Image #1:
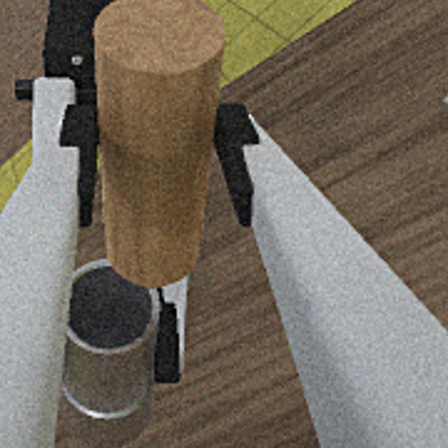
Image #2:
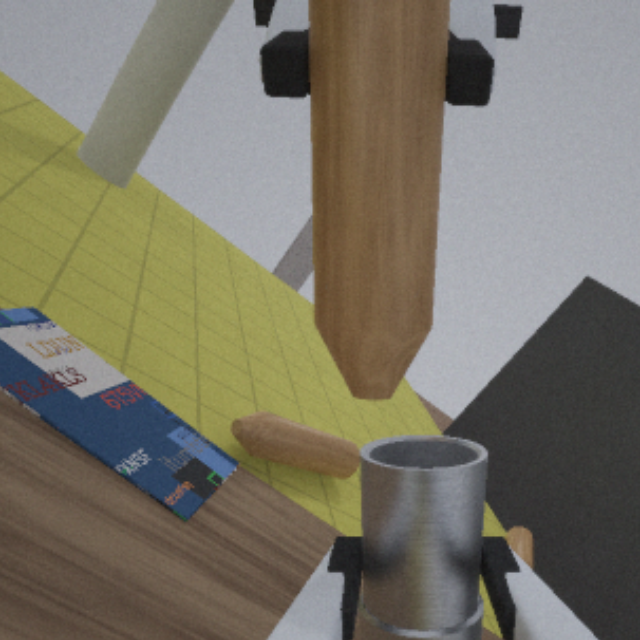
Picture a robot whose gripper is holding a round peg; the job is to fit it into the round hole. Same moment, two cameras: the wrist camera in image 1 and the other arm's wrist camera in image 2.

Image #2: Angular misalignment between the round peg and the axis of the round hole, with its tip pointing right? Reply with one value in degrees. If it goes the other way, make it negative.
-2

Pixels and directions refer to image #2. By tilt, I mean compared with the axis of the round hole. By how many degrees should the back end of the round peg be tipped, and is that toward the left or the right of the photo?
2°, toward the left.

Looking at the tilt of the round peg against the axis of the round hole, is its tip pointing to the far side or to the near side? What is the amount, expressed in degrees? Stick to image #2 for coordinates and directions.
1 degree to the near side

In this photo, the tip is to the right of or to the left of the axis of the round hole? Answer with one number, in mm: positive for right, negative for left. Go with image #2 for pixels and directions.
-12.2

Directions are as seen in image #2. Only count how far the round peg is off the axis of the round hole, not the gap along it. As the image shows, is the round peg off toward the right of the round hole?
No
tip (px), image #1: (151, 274)
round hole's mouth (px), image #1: (108, 303)
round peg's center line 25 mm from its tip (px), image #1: (152, 224)
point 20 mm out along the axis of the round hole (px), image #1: (109, 267)
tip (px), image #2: (372, 396)
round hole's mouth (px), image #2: (423, 450)
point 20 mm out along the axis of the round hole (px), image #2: (424, 367)
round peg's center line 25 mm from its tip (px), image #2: (374, 280)
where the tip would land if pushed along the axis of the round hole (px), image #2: (373, 453)
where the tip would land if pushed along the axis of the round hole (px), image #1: (148, 298)
